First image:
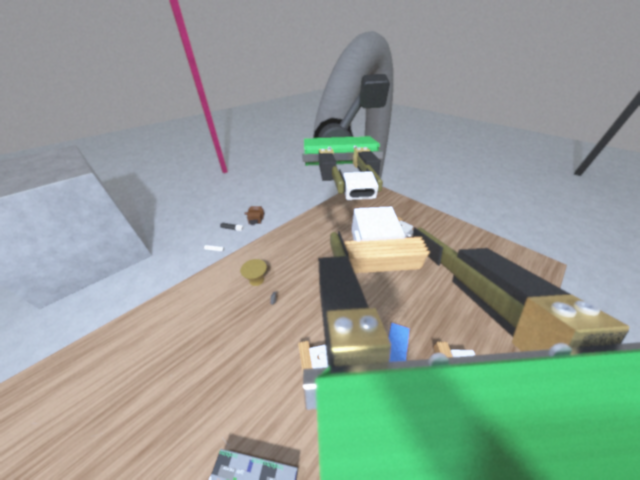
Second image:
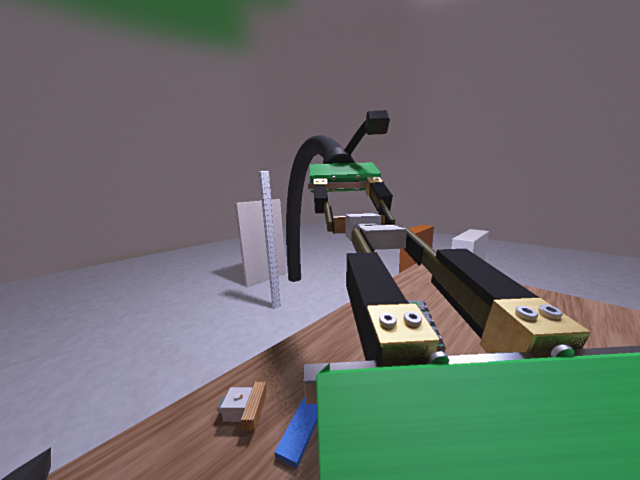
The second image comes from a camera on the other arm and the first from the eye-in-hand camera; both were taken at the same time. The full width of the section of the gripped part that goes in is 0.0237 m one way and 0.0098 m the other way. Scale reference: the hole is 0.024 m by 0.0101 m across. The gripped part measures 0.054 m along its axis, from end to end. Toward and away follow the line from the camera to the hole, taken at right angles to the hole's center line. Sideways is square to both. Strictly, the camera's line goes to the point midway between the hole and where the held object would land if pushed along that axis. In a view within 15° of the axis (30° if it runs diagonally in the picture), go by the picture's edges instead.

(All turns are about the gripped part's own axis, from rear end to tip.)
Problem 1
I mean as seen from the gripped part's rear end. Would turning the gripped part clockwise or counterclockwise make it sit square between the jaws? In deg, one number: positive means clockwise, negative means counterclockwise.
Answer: 0

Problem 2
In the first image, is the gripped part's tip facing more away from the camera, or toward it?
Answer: away

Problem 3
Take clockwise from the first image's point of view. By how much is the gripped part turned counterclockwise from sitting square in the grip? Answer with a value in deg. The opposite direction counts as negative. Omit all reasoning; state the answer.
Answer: 0
